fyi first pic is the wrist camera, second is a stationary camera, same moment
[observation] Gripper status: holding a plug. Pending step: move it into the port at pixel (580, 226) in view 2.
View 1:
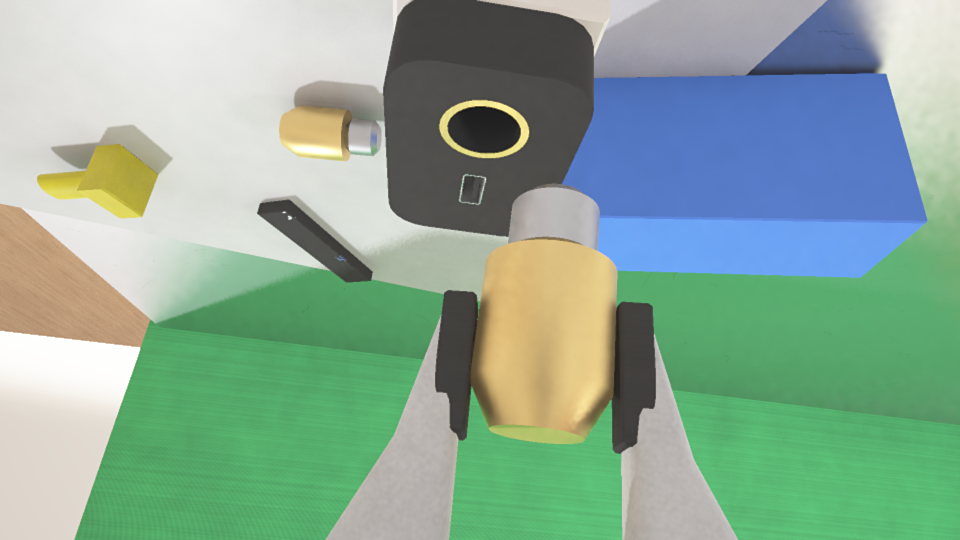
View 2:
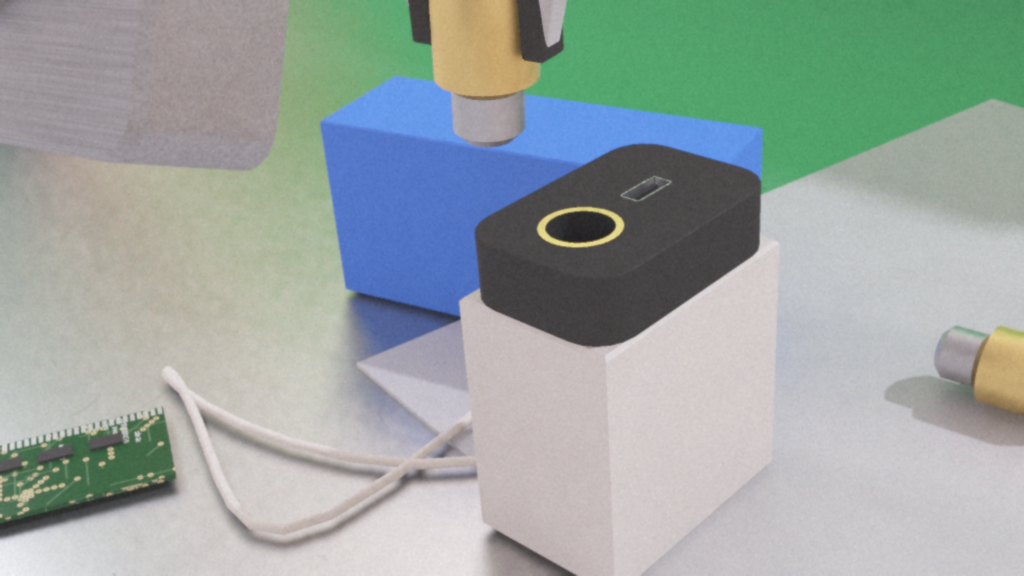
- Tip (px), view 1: [556, 200]
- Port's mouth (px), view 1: [484, 131]
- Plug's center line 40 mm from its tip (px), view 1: [536, 425]
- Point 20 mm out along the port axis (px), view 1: [476, 211]
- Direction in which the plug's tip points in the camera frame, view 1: [0.13, -0.90, 0.41]
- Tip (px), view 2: [489, 136]
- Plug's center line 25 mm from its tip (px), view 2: [484, 25]
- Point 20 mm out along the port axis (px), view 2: [576, 144]
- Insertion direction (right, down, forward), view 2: [0.07, 0.87, 0.49]
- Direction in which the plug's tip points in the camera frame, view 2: [0.03, 0.86, 0.52]
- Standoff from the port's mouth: 23.1 mm
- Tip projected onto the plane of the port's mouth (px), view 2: [498, 232]
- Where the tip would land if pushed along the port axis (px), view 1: [559, 100]
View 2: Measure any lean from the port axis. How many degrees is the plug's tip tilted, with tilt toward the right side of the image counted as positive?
-2.2°
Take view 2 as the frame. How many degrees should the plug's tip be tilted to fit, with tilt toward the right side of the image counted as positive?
2.2°
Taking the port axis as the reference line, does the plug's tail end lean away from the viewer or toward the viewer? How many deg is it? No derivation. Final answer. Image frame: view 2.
Toward, 1.5 degrees
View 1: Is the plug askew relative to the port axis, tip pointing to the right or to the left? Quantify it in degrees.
Right, 2.6 degrees
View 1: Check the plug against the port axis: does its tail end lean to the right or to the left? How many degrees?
Left, 2.6 degrees
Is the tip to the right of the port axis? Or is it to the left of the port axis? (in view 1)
Right
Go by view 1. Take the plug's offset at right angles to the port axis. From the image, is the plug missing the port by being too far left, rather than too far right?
No
